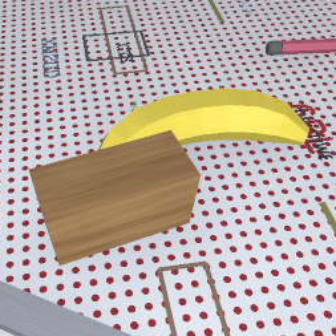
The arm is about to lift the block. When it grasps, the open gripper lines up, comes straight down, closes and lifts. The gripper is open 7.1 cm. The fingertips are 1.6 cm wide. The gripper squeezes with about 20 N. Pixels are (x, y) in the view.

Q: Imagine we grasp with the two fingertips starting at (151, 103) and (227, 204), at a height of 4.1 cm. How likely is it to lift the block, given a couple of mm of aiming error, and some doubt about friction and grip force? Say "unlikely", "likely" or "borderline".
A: unlikely
